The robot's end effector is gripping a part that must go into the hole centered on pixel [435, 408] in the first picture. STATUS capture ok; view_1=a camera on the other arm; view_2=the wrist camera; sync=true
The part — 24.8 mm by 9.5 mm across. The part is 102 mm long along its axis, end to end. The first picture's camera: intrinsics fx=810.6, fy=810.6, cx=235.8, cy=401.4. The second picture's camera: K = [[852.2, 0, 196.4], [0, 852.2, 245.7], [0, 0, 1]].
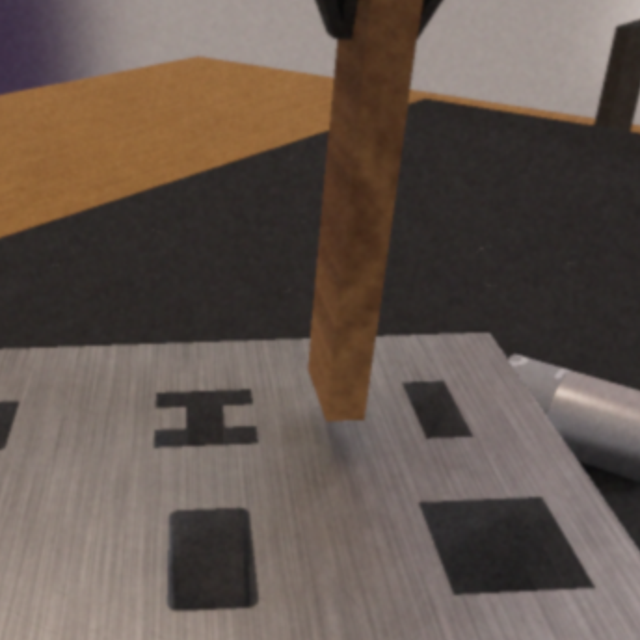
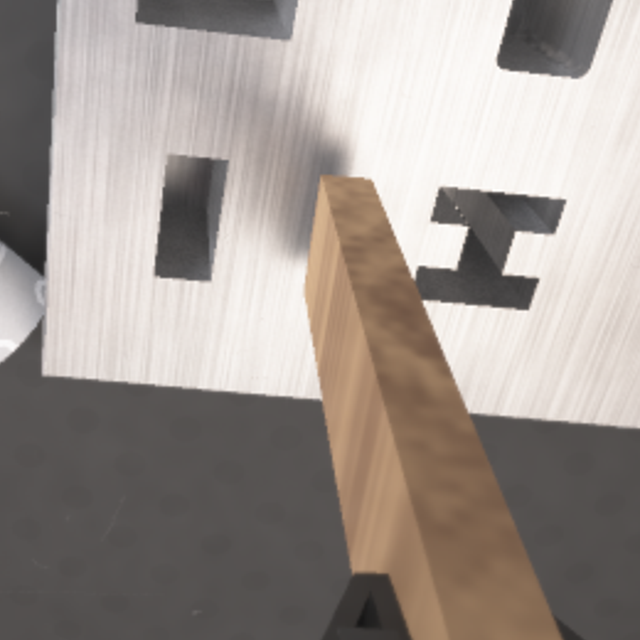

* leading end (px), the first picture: (334, 393)
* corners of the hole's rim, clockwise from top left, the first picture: (401, 382), (444, 380), (474, 436), (426, 438)
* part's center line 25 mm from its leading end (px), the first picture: (344, 303)
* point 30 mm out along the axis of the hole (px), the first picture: (451, 304)
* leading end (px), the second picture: (336, 236)
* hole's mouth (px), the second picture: (189, 220)
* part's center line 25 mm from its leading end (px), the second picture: (354, 303)
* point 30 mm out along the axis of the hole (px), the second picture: (190, 297)
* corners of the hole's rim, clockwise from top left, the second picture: (166, 153), (228, 160), (211, 282), (153, 276)
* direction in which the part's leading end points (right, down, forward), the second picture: [0.03, -0.45, 0.89]
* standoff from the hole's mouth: 7.9 mm
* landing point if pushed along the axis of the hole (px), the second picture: (330, 218)
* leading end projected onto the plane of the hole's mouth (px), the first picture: (333, 419)
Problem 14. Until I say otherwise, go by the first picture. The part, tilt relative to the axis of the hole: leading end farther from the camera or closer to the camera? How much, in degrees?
0 degrees
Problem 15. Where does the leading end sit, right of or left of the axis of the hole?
left
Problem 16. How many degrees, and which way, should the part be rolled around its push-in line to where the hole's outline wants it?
3° clockwise.
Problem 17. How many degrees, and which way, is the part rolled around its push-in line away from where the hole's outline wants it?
3° counterclockwise.
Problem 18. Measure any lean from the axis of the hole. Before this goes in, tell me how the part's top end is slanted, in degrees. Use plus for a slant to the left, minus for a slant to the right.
-2°
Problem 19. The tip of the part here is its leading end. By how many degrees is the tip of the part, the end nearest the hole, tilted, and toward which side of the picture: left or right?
2° to the left
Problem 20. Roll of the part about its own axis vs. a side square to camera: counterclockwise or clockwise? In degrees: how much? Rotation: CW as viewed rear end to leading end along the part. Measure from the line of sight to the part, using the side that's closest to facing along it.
15 degrees counterclockwise
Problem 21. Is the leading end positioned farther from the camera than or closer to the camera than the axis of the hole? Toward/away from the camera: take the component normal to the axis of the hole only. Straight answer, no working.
closer
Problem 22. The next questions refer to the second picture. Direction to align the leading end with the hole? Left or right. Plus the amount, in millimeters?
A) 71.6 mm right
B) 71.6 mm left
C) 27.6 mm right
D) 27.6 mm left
D
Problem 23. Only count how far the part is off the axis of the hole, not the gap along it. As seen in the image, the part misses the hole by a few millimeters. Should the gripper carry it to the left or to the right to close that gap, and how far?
To the left, 27.6 mm
